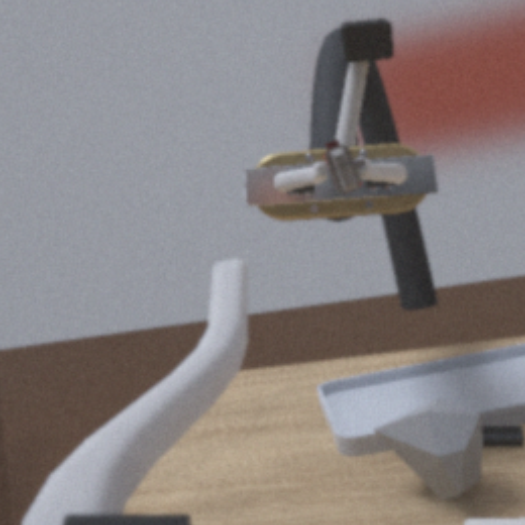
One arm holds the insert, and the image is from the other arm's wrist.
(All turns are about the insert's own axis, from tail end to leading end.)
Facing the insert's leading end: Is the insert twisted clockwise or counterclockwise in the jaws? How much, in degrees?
15° counterclockwise
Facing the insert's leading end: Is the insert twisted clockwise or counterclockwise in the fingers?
counterclockwise
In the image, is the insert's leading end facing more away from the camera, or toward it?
toward
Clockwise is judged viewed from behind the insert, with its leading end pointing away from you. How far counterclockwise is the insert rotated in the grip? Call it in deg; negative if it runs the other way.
-15
